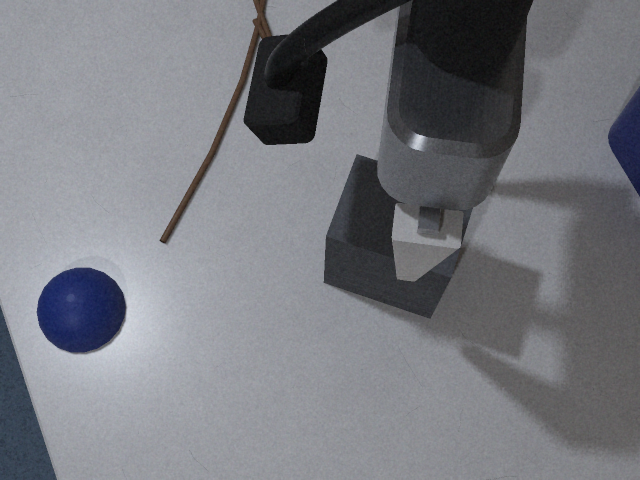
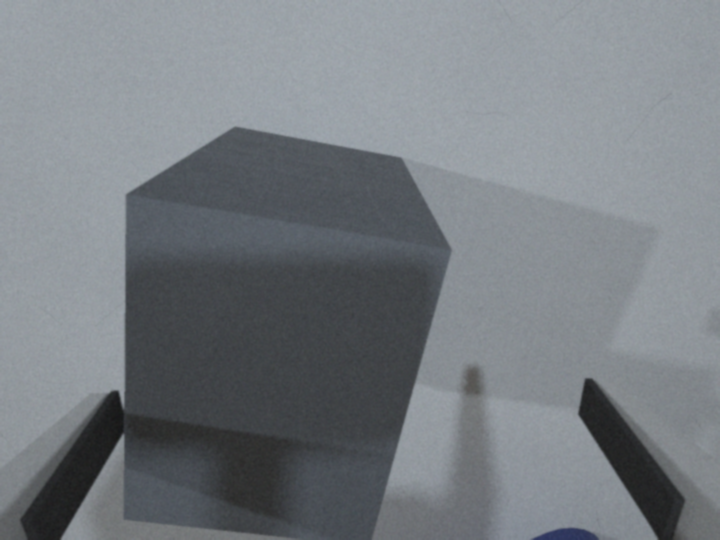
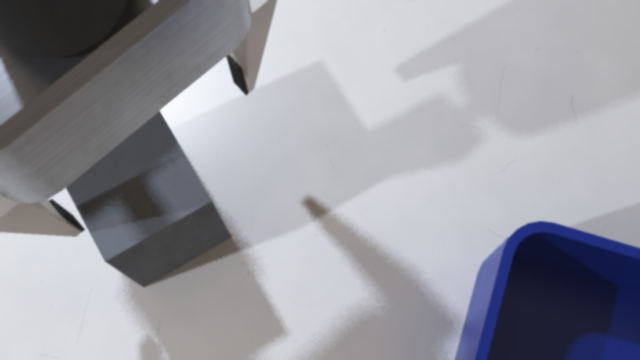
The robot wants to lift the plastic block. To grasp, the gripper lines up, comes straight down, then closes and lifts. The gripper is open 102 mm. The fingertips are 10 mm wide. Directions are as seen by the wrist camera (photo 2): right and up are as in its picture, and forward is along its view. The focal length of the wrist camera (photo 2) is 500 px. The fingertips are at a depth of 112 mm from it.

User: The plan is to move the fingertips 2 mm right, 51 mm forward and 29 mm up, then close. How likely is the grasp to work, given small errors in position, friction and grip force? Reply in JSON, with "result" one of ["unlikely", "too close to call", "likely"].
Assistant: {"result": "too close to call"}
